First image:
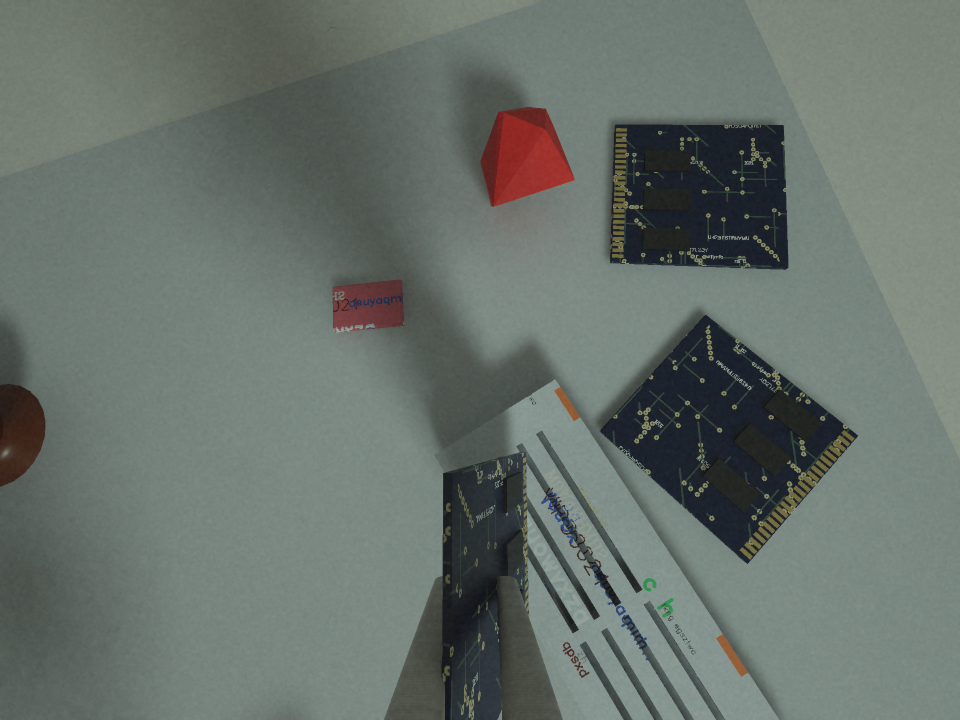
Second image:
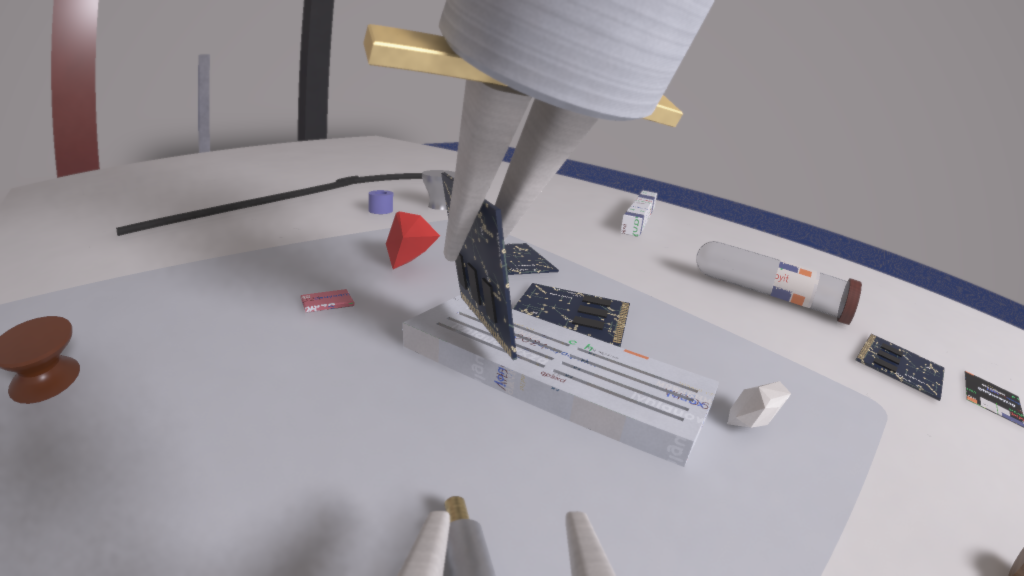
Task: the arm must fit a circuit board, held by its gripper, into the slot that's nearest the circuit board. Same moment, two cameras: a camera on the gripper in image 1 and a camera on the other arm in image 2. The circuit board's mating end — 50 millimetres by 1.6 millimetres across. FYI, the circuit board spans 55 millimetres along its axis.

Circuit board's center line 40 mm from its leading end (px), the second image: (472, 229)

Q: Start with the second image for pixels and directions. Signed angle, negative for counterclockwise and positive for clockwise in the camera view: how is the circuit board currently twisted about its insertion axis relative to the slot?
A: 31.7°
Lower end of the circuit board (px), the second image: (486, 325)
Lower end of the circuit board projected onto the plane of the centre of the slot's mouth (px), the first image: (524, 540)

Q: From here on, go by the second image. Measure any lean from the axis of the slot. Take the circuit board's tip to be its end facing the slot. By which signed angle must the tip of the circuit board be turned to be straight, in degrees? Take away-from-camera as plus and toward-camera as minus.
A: -7.1°

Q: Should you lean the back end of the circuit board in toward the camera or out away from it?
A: away
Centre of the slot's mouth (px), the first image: (525, 547)
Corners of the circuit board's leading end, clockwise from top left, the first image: (520, 454), (526, 454), (529, 645), (523, 644)
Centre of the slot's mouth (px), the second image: (487, 343)
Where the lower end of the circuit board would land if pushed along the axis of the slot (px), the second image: (485, 341)
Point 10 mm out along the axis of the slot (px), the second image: (489, 320)
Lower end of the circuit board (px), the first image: (524, 546)

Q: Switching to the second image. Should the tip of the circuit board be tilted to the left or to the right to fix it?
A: The tip should be tilted to the left.

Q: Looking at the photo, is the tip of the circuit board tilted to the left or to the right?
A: To the right.
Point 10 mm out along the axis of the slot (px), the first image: (526, 556)

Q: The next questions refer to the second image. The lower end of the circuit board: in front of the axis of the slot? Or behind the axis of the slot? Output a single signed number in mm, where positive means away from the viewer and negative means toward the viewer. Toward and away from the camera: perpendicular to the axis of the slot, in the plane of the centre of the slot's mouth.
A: 1

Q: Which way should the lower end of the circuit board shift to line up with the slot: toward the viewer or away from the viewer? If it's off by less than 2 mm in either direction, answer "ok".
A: ok
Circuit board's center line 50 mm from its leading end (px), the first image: (457, 626)

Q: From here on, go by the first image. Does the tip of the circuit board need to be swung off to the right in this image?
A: No.
